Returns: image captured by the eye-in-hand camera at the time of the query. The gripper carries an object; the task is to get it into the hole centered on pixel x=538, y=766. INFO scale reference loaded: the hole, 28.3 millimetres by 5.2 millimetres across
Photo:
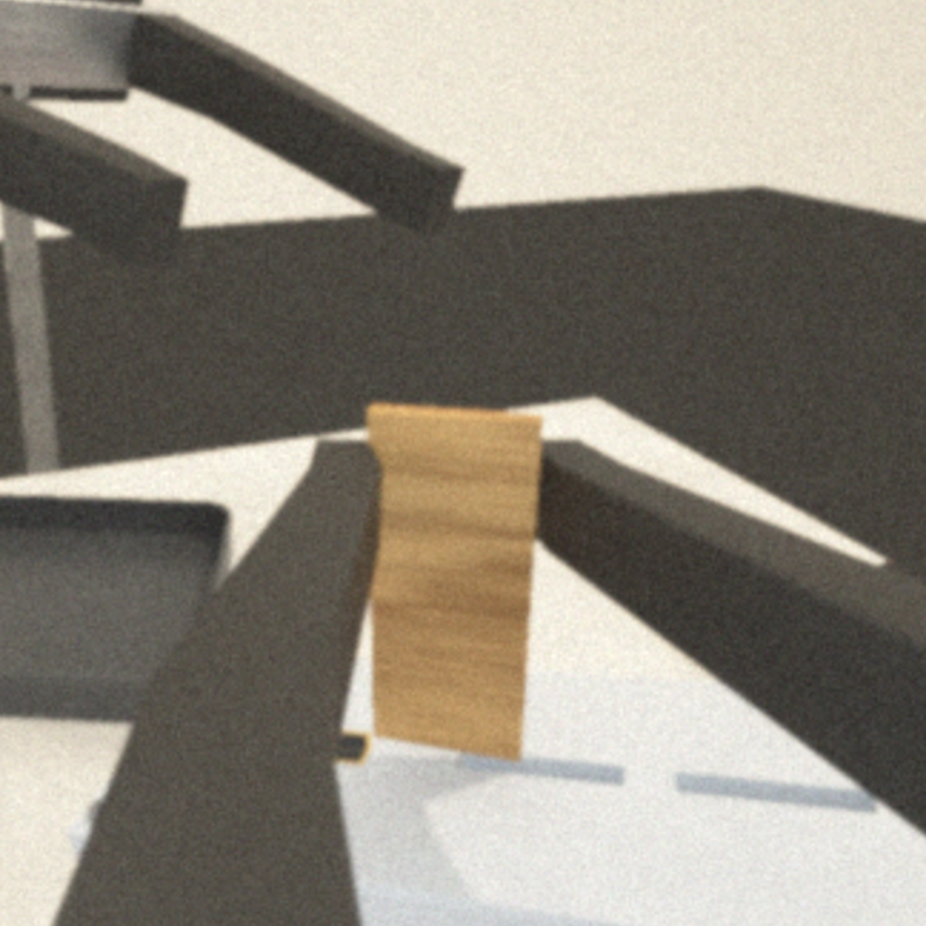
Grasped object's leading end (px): (446, 744)
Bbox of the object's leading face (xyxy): [372, 726, 522, 763]
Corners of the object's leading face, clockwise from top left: (376, 726), (522, 751), (520, 763), (372, 737)
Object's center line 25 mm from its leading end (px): (448, 627)
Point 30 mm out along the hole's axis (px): (522, 617)
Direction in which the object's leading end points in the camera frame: [0.07, 0.90, 0.42]
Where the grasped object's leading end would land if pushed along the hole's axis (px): (448, 759)
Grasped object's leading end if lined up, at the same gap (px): (536, 751)
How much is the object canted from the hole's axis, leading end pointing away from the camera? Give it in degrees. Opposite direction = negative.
3
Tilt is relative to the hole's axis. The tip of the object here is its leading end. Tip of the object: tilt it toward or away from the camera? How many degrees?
Toward, 3°
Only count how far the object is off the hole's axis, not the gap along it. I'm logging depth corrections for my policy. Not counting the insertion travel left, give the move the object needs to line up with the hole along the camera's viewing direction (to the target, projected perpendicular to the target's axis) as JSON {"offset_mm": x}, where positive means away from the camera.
{"offset_mm": -4}
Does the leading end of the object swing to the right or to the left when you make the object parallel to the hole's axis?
Right
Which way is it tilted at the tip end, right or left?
left
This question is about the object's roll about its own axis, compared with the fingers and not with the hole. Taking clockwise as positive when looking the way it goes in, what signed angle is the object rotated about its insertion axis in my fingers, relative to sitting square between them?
20°
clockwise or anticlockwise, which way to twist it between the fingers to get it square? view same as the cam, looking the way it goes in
anticlockwise
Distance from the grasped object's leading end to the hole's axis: 1.6 cm
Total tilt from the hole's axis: 8°
